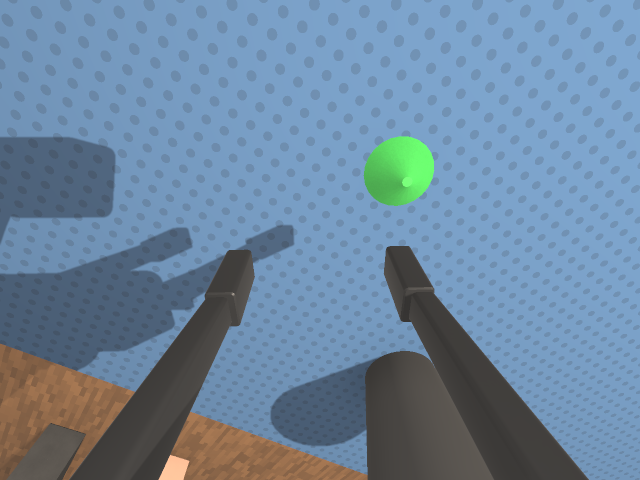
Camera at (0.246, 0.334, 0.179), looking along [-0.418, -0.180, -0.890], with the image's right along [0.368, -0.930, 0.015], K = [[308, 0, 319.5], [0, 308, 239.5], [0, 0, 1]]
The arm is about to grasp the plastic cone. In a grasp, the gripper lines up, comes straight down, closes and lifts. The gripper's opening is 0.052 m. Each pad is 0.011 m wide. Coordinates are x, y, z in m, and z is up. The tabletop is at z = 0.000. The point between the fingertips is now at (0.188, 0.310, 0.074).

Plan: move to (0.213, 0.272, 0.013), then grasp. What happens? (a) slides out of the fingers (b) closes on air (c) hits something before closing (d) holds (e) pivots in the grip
a

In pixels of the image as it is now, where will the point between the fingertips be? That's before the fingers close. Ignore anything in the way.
(396, 189)

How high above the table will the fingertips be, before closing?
0.013 m

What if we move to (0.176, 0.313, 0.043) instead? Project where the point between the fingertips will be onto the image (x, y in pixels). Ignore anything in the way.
(303, 245)
